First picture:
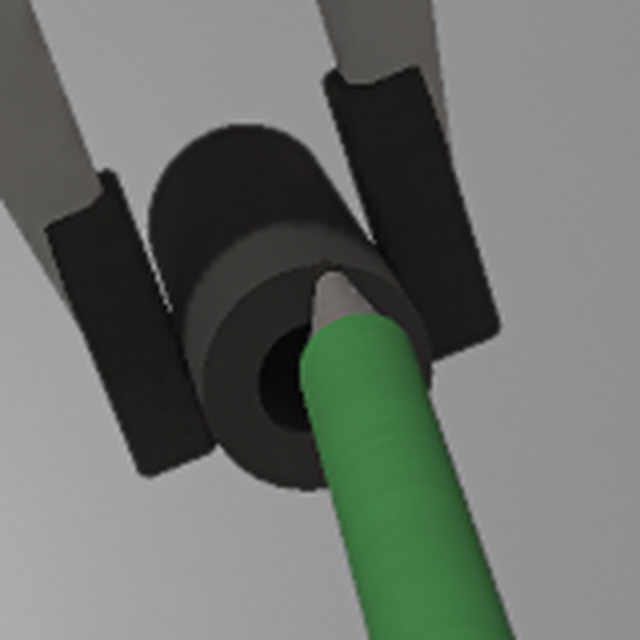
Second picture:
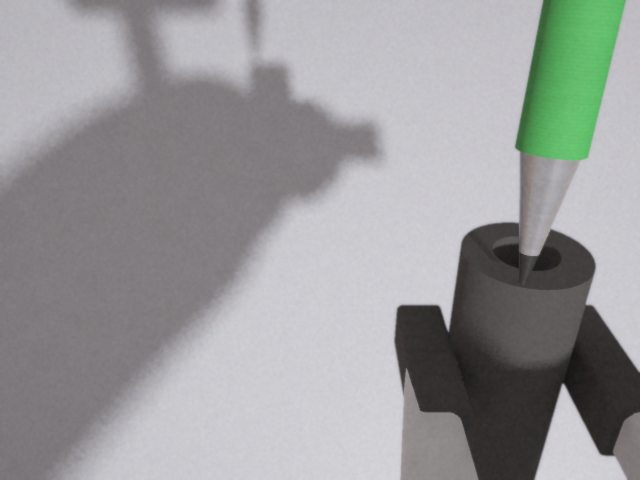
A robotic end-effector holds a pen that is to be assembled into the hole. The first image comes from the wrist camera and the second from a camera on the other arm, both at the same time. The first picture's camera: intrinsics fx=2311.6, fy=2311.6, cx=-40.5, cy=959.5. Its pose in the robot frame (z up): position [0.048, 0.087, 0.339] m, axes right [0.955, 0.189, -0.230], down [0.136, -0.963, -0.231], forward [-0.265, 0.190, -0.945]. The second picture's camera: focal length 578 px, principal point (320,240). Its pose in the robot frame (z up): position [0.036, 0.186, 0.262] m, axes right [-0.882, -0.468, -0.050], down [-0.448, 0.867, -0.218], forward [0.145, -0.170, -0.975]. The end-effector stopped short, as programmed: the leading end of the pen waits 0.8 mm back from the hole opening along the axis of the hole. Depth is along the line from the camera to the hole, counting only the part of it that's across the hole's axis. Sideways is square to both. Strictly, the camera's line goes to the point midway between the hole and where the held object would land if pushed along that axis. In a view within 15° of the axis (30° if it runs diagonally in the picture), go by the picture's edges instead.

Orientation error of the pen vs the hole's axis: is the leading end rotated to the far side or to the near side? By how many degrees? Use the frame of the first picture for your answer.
Near side, 8°
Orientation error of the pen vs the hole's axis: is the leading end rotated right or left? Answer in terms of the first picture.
Right
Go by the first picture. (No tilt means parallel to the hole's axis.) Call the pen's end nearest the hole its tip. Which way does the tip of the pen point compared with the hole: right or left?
Right
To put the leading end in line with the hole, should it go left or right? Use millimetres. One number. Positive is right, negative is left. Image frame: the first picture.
-4.1
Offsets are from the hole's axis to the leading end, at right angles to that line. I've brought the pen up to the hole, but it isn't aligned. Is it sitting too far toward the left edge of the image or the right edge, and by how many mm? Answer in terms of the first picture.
The right edge, 4.1 mm
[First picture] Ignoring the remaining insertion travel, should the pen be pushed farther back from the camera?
Yes.
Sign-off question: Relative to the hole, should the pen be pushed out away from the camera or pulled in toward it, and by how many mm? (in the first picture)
Out away from the camera, 7.4 mm
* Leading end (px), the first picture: (324,262)
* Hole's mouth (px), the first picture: (317,380)
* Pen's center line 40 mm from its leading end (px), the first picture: (421,576)
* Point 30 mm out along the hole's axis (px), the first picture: (391,536)
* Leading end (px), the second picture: (522,282)
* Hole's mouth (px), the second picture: (526,252)
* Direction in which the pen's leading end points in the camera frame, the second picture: [-0.07, 0.93, 0.36]
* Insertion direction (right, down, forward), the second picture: [0.00, 0.86, 0.51]
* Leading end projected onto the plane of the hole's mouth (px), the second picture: (521,288)
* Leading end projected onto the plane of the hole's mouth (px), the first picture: (322,259)
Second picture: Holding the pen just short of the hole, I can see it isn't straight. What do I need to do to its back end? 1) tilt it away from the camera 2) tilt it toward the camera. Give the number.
2
